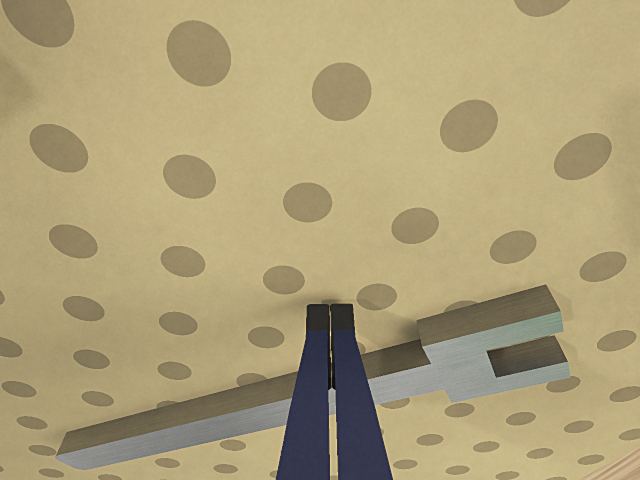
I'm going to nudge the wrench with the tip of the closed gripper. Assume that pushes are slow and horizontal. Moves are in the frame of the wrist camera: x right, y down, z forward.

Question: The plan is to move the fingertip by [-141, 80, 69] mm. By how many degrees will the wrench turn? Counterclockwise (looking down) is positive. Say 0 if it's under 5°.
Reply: 0
